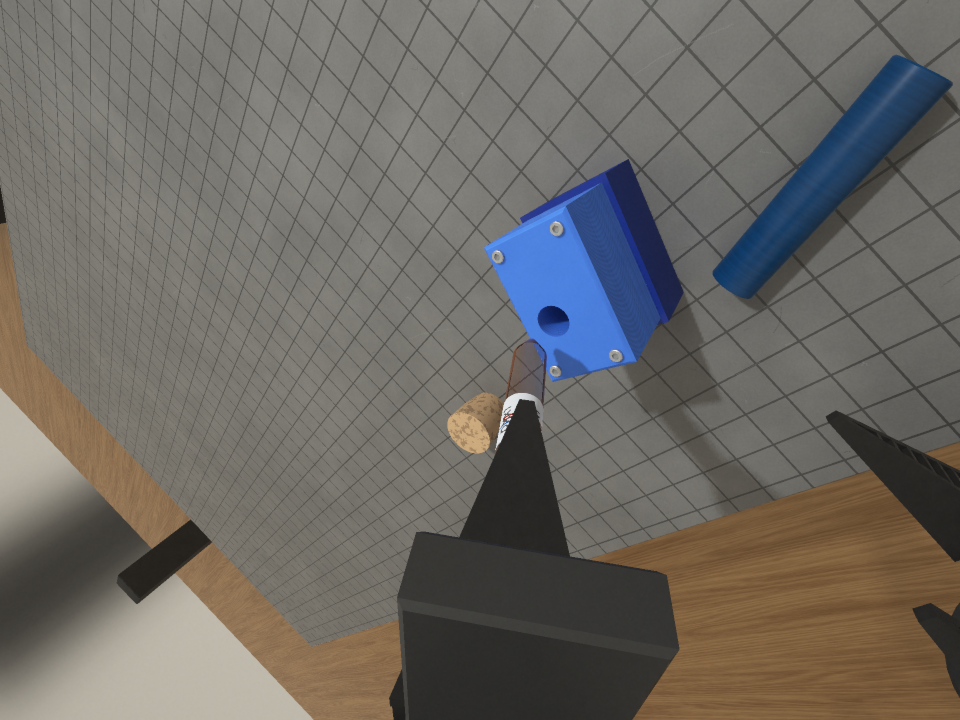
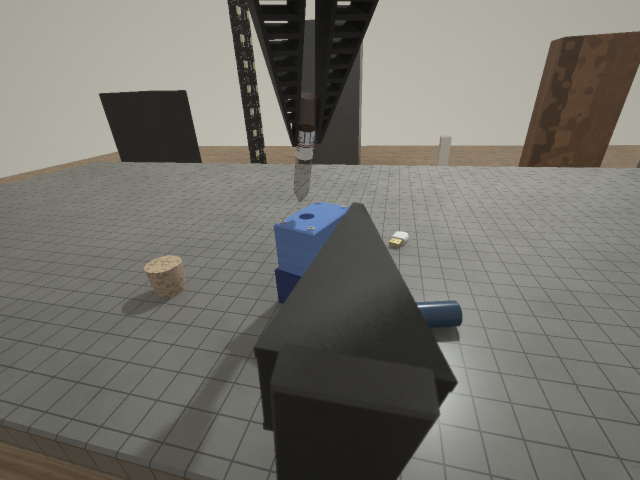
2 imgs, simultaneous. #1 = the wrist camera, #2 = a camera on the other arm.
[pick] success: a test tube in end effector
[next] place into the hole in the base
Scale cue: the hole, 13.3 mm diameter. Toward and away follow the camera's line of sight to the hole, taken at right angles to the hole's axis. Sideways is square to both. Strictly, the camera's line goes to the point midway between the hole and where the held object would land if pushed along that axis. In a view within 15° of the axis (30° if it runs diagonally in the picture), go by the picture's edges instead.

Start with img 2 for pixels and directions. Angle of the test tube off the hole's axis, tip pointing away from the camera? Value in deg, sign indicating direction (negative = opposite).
19
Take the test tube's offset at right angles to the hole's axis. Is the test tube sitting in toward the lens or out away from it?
out
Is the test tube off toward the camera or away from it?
away
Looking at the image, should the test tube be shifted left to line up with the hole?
No
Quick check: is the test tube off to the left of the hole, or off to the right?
It's off to the left.
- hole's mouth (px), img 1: (553, 321)
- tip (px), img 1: (531, 341)
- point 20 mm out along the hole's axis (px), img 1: (532, 344)
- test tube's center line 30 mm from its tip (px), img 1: (525, 387)
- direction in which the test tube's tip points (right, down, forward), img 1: [0.15, -0.53, 0.83]
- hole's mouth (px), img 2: (306, 216)
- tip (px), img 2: (300, 201)
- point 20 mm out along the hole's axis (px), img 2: (305, 193)
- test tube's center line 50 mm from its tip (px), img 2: (305, 144)
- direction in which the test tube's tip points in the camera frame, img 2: [-0.11, 0.70, 0.71]
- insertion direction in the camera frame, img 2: [0.04, 0.89, 0.45]
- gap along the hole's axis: 13.2 mm
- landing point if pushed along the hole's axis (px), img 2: (301, 215)
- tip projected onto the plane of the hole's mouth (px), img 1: (545, 327)
